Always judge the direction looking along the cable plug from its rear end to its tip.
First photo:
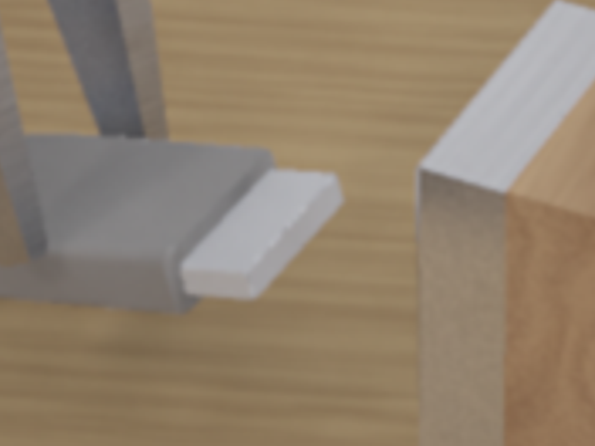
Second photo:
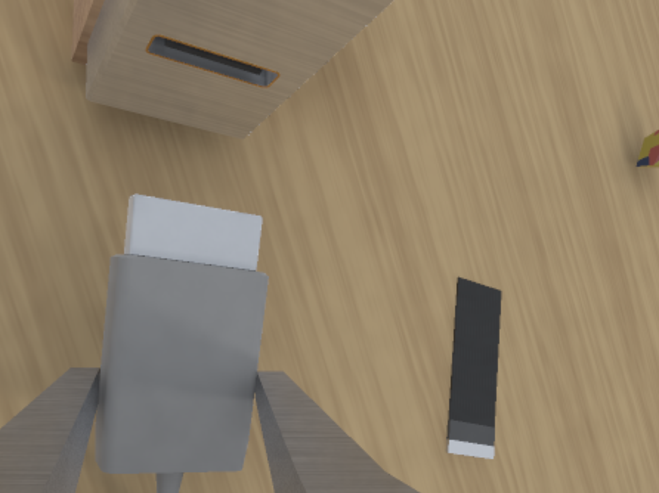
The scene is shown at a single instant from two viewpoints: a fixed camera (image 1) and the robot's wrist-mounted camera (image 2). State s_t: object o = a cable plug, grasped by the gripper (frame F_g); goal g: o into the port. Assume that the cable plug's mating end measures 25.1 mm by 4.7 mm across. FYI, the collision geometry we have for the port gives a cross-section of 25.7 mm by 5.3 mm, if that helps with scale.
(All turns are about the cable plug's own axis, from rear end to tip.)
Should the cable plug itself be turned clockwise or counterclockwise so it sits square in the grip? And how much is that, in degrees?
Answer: counterclockwise, 18°
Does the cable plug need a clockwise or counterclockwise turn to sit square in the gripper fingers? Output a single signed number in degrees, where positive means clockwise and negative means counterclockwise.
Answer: -18
